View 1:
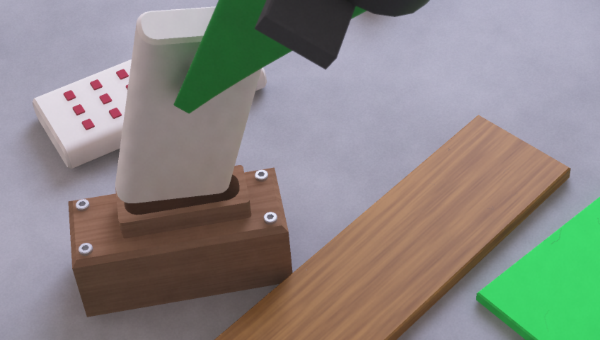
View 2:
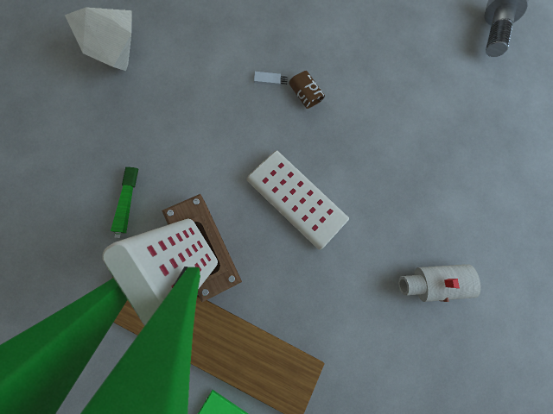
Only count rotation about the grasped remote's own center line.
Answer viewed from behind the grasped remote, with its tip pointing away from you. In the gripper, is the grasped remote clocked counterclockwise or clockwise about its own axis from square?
Counterclockwise

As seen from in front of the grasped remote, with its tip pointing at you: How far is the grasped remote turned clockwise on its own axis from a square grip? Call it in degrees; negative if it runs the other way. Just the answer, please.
+31

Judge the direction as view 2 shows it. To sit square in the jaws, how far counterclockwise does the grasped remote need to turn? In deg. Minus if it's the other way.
-31

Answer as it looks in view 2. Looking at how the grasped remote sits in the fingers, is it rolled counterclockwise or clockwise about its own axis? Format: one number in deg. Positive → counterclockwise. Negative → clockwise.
+31
